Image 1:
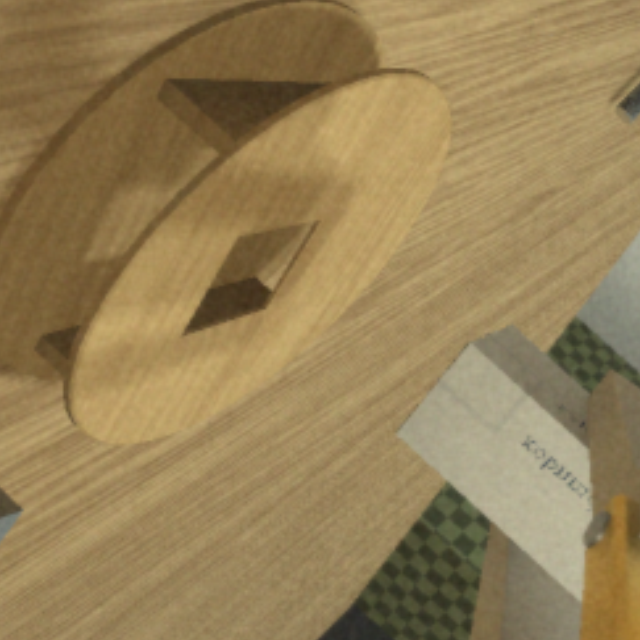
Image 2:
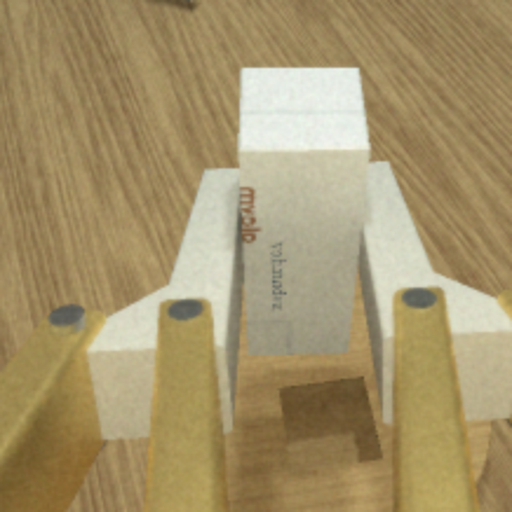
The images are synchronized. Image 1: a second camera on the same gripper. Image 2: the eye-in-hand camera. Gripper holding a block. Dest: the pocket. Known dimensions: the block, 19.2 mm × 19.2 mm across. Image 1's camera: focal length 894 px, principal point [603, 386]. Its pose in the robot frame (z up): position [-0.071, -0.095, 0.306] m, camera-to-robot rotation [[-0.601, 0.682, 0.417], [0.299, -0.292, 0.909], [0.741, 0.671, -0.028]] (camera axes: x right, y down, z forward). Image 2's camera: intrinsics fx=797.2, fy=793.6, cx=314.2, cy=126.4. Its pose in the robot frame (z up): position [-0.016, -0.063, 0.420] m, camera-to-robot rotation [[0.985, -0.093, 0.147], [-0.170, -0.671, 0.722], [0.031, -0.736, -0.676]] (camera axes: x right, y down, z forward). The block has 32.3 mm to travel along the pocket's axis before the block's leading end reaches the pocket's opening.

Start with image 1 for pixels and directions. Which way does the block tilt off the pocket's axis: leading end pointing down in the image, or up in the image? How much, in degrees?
0°

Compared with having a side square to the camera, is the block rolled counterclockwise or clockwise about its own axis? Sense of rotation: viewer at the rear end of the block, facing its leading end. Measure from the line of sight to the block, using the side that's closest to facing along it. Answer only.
counterclockwise

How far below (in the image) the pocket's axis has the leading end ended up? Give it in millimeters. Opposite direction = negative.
-10

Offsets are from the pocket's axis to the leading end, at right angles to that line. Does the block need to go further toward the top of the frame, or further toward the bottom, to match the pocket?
Further toward the bottom

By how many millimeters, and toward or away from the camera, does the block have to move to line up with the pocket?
3 mm toward the camera.

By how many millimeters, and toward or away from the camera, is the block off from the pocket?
3 mm away from the camera.

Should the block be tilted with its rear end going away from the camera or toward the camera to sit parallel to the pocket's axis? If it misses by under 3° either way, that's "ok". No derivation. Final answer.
ok

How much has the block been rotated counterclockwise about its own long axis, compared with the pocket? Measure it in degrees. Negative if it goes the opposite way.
-7
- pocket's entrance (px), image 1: [257, 279]
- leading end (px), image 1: [454, 375]
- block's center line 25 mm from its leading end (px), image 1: [571, 480]
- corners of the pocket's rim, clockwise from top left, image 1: [242, 240], [325, 222], [269, 311], [184, 340]
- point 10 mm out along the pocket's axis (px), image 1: [304, 322]
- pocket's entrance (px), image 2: [329, 420]
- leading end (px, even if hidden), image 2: [296, 313]
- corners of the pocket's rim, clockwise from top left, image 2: [278, 386], [363, 374], [383, 457], [291, 471]
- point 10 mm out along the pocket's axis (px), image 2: [331, 398]
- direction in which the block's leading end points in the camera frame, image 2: [-0.03, 0.74, 0.68]
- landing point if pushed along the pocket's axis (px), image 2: [294, 394]
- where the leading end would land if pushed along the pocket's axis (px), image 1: [305, 240]
